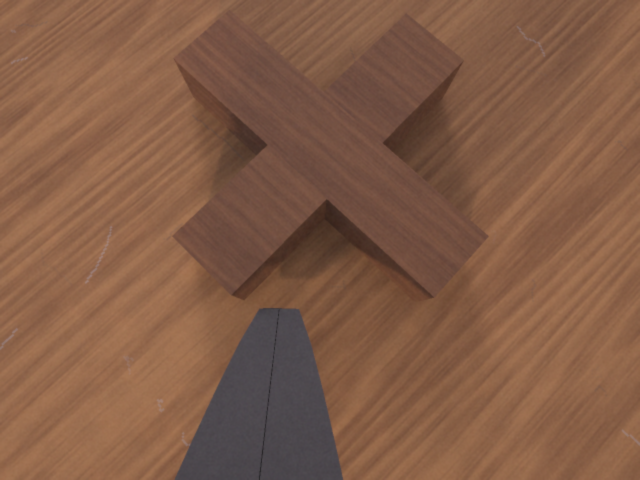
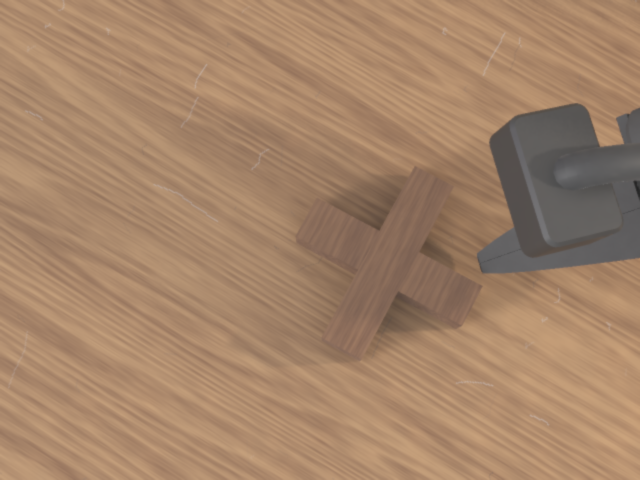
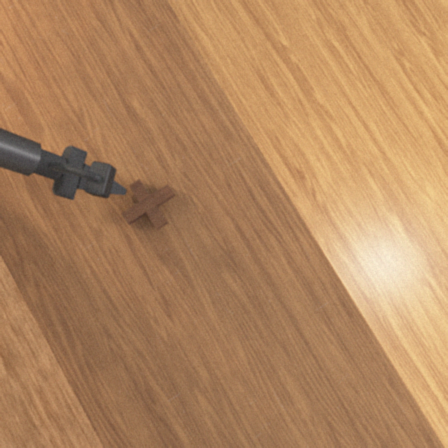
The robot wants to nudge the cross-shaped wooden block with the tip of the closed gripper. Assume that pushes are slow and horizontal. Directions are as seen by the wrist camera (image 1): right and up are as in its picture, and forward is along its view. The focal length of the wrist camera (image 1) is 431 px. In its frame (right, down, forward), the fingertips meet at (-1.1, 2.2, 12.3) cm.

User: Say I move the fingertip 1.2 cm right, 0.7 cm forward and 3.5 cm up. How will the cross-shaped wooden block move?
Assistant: It slides along with almost no turn.
